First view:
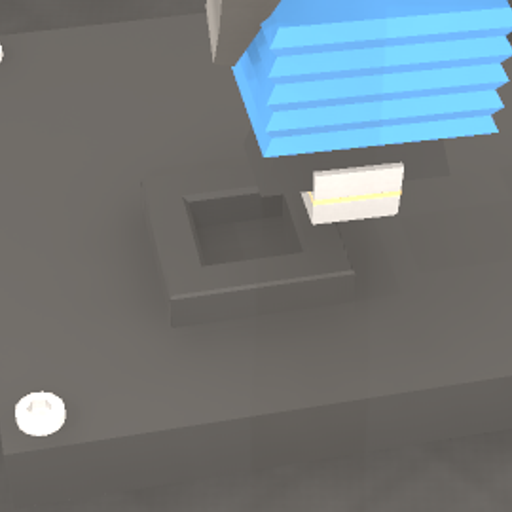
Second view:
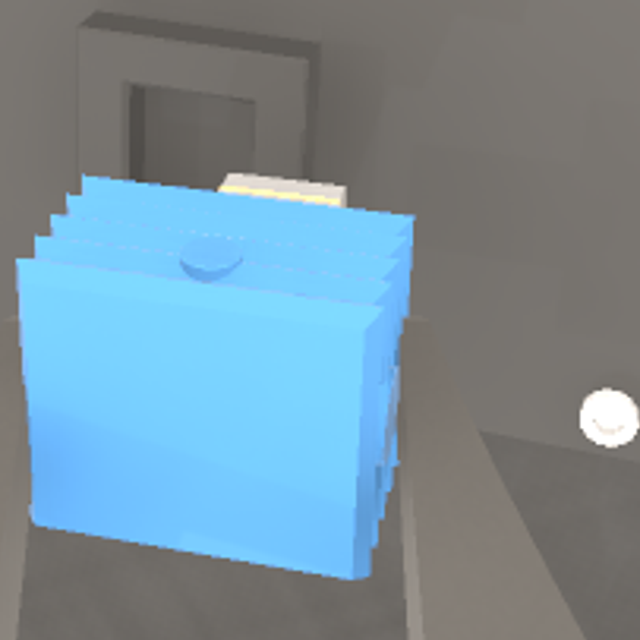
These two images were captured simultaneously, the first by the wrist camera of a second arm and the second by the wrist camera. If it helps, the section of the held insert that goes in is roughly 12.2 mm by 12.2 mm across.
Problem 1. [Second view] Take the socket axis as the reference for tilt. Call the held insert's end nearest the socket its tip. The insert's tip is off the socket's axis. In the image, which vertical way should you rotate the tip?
Down
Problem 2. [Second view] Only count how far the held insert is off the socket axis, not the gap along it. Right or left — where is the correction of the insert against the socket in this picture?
Left
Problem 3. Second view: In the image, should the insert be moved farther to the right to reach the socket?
No
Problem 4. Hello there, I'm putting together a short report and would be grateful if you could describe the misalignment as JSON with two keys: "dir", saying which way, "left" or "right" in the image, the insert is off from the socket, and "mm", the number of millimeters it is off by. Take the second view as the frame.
{"dir": "right", "mm": 13.2}
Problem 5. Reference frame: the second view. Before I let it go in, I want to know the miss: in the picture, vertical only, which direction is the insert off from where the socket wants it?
Down
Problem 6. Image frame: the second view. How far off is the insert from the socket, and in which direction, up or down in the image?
4.2 mm down
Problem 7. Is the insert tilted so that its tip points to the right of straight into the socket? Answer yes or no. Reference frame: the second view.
no
